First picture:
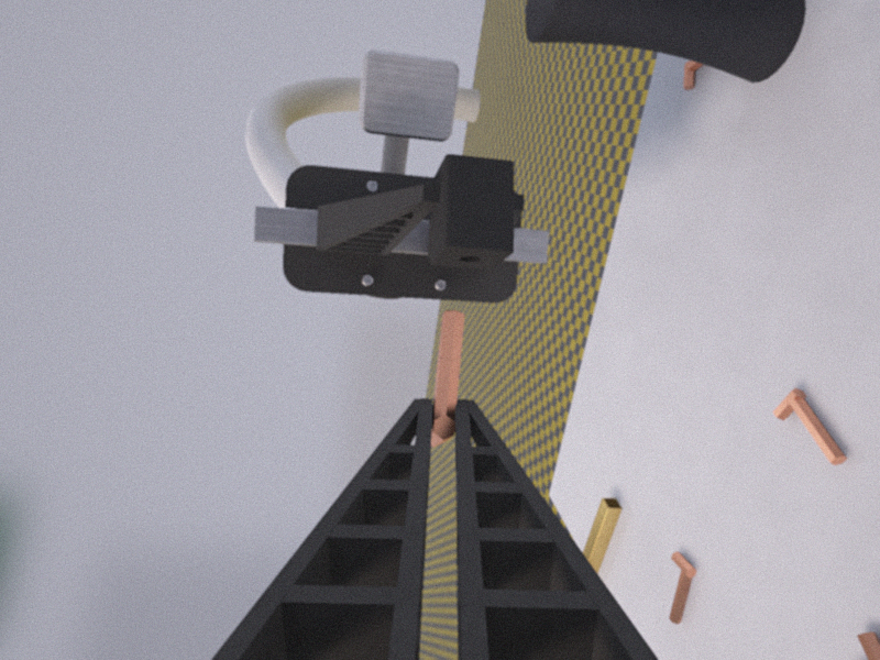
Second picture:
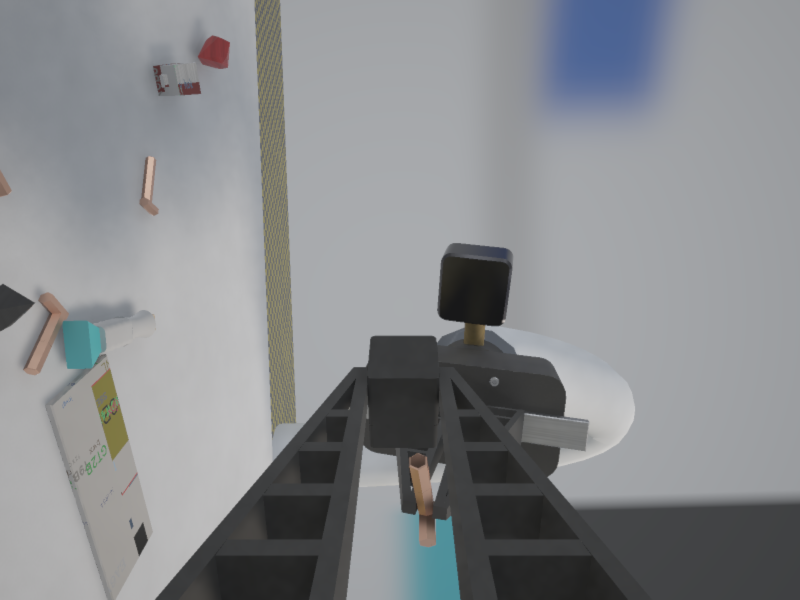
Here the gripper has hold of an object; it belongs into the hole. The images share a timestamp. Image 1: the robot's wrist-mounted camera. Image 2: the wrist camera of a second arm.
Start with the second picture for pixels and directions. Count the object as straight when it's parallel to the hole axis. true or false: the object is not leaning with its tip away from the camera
true
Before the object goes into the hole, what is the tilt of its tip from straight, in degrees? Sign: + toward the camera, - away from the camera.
+10°
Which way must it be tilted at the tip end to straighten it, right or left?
right
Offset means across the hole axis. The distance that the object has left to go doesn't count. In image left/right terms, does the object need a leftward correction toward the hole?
Yes
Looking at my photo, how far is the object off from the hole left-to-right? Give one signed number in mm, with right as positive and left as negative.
+4.3 mm
